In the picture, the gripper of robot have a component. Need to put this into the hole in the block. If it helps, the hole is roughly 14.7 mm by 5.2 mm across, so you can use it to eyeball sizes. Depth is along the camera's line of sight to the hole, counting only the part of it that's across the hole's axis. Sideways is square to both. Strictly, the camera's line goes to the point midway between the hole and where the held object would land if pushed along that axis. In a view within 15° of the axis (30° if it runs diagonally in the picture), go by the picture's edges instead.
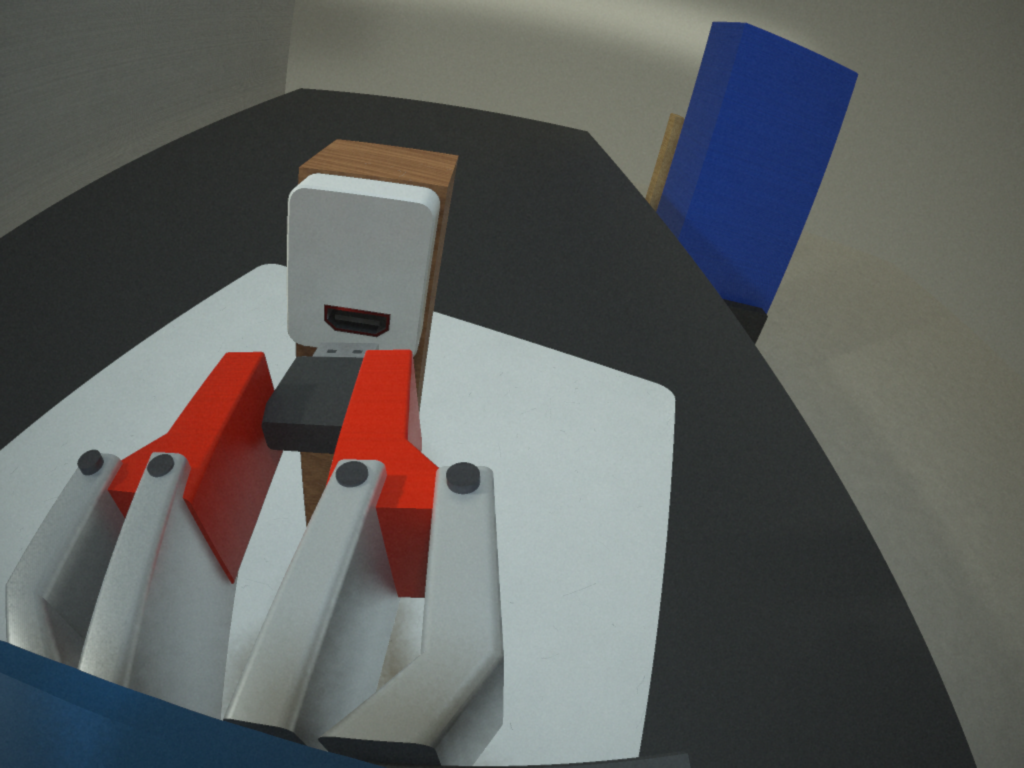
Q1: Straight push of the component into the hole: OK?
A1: Not yet. Tilt the component's rear end 3° right, pivoting on its tip. Turn it 11° clockwise, as seen from its rear end. Shift the component 2 mm left and 3 mm to the near side. Then push it straight in.
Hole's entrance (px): (356, 321)
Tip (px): (350, 350)
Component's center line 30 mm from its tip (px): (310, 429)
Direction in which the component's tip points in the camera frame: [0.03, -0.54, 0.84]
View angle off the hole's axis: 33°
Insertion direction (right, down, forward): [-0.01, -0.58, 0.82]
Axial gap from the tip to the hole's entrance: 8 mm
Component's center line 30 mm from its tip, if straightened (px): (317, 435)
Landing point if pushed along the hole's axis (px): (358, 332)
